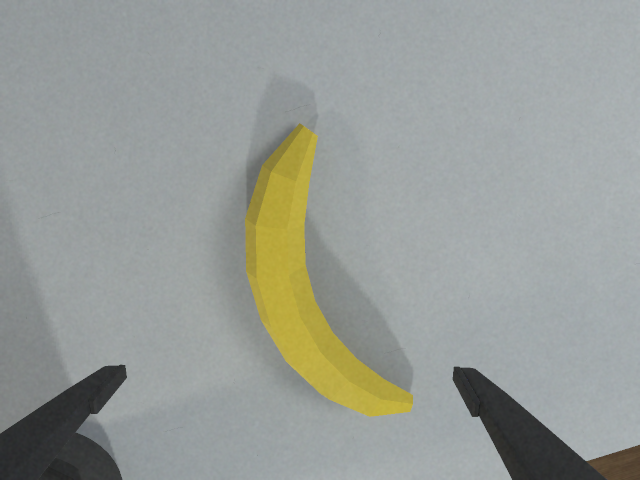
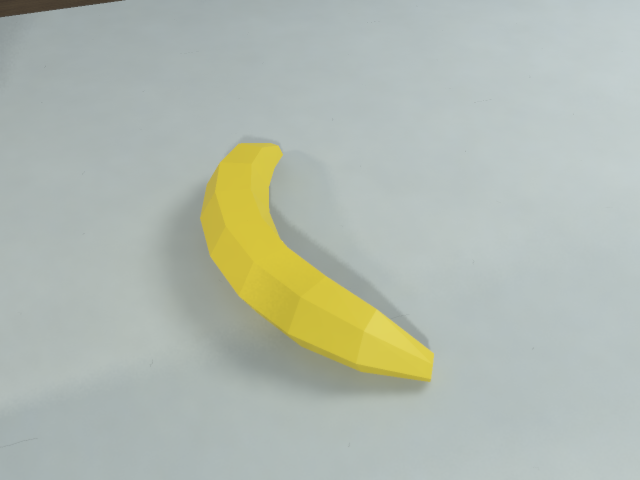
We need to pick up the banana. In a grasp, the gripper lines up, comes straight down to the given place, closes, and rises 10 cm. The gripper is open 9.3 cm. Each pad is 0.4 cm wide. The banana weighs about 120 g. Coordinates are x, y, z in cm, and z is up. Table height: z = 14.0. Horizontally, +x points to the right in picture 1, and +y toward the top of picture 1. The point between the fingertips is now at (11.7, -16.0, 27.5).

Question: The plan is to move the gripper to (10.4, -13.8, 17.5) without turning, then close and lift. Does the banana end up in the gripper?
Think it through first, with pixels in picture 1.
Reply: Open fingertips: (188, 224) and (370, 224)
Their height above the table: 3.5 cm
Way in: clear.
Between the pads: nothing. They close 0.7 cm short of it.
Answer: No.

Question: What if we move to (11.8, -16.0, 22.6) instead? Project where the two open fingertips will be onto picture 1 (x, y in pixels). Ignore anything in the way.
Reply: (186, 302) and (417, 303)
